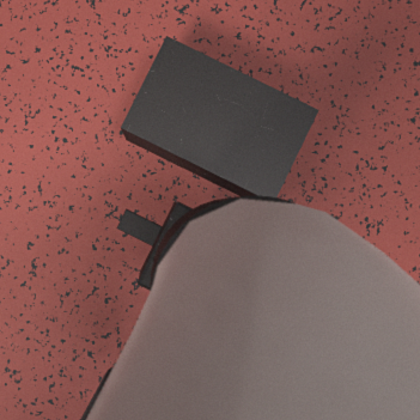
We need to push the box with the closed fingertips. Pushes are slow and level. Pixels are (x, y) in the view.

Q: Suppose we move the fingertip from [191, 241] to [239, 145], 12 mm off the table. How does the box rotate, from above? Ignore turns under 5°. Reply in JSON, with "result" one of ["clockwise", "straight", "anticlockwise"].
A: {"result": "anticlockwise"}
